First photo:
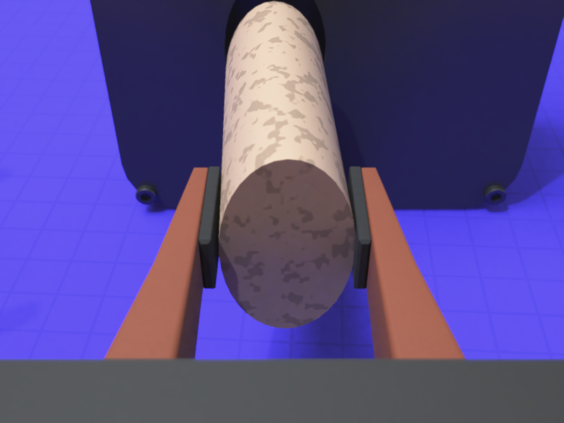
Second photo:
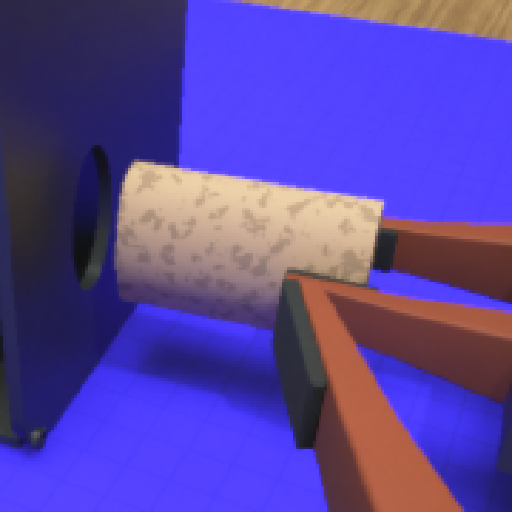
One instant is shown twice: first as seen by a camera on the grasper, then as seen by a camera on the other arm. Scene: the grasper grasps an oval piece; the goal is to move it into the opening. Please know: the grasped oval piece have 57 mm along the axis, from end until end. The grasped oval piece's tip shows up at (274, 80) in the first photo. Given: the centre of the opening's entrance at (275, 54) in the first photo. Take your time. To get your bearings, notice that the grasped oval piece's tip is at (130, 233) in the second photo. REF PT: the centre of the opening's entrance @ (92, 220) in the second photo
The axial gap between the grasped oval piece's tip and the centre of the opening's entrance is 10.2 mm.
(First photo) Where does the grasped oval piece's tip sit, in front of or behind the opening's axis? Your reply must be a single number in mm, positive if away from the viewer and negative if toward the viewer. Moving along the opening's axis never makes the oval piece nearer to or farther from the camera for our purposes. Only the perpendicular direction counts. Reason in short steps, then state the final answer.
The first photo: tip at (274, 80), opening at (275, 54)
The second photo: tip at (130, 233), opening at (92, 220)
Let g be the gap along the axis, d the offset away from the first photo's camera, and s the offset to the right in the first photo
s ≈ 0.0 mm
In the first photo it looks 5.8 mm out along the axis: 0.45 g + 0.89 d = 5.8
In the second photo it looks 9.8 mm out along the axis: 0.94 g + 0.18 d + 0.3 s = 9.8
Solving: g = 10.2 mm, d = 1.4 mm
Answer: 1.4
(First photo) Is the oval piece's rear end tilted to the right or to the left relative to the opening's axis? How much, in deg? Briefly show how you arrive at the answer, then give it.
Tip at (274, 80)
50 mm back along its center line: (285, 225)
If it were straight, that would be at (271, 226)
The difference has a component of 14.0 px to the right
At about 5.9 px/mm, that's 14.0 / 5.9 = 2.4 mm
Its rear end leans asin(2.4 / 50) = 3° that way, so its tip points to the left
Answer: Right, 3°
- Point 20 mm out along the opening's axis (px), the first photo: (274, 97)
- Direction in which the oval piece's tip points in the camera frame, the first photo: [-0.05, -0.64, 0.77]
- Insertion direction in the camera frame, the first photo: [0.00, -0.64, 0.77]
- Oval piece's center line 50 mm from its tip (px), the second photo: (338, 271)
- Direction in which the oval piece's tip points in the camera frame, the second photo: [-0.93, -0.21, 0.30]
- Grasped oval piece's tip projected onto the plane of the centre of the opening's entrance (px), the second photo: (92, 224)
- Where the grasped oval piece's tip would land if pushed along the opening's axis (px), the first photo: (275, 59)
